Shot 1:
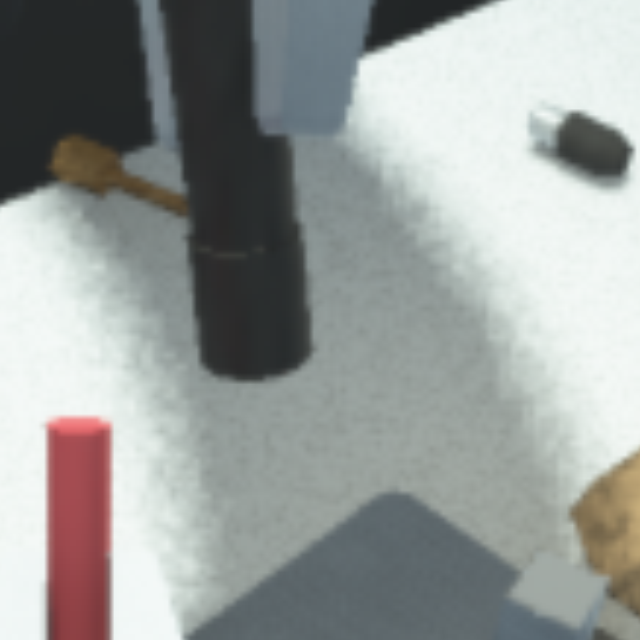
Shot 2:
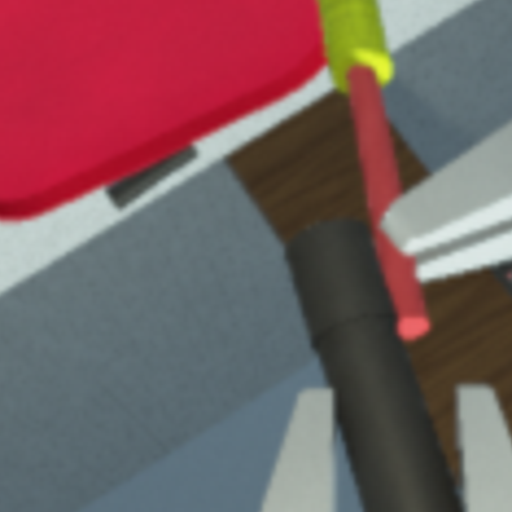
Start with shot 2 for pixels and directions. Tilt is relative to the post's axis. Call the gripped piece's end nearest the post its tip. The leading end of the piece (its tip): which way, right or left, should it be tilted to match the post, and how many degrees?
Right, 8°
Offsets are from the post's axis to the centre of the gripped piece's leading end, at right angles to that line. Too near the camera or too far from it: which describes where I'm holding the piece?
Too near the camera.
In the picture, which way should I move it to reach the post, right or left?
right
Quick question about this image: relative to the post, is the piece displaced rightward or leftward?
It's displaced leftward.
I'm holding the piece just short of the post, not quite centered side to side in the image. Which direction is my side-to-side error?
Leftward.
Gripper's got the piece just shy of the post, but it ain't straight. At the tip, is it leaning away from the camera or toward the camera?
Toward
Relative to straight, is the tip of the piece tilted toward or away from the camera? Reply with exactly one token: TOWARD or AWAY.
TOWARD
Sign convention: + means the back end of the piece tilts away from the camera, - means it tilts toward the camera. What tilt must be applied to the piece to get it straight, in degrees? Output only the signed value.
-13
